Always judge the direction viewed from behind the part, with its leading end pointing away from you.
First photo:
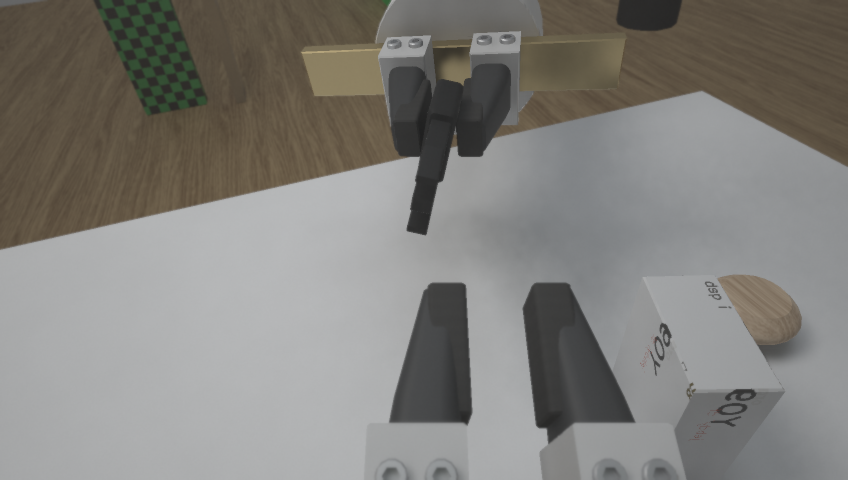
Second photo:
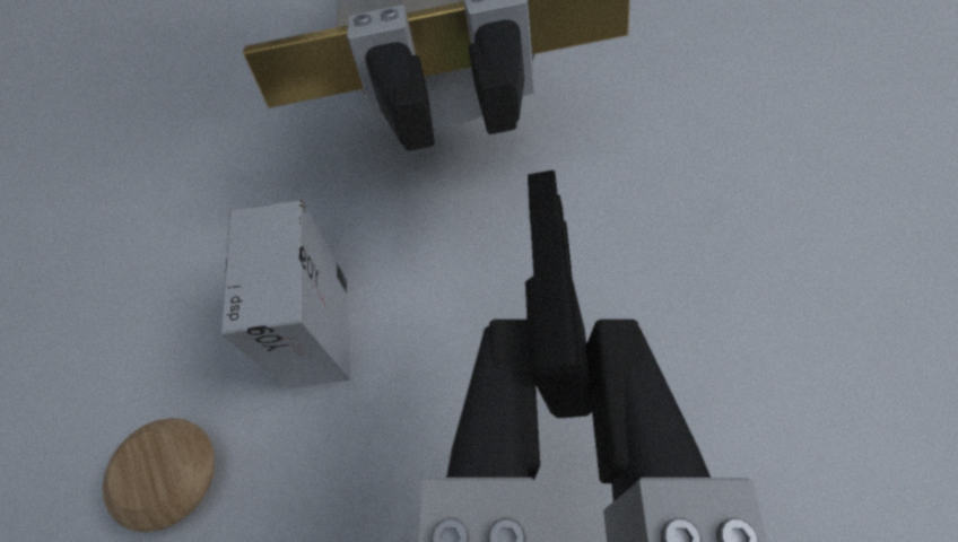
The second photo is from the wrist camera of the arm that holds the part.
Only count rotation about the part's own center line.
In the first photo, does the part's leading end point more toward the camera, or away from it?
Toward
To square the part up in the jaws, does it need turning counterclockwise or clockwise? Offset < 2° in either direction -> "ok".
Clockwise
